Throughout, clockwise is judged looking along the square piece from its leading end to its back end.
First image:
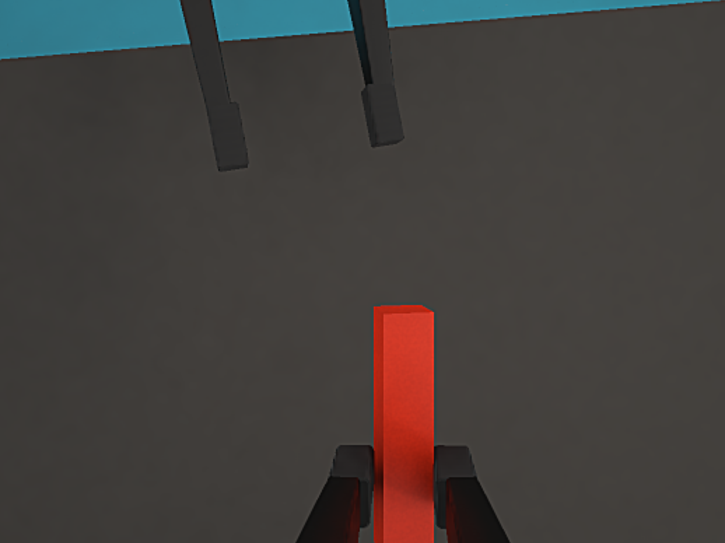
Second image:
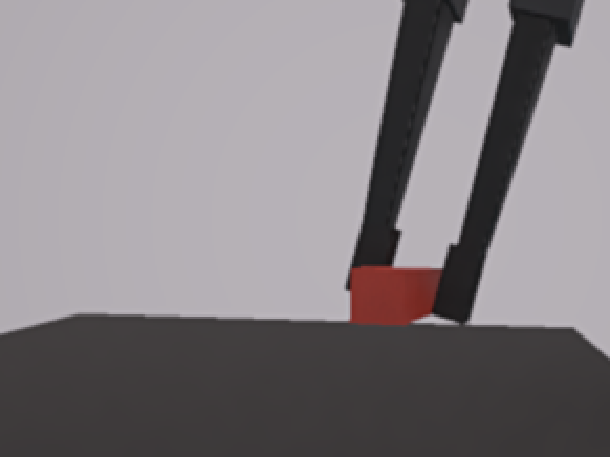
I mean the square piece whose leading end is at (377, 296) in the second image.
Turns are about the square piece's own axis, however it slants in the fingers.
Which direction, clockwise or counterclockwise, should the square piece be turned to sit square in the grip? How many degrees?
13.2 deg clockwise
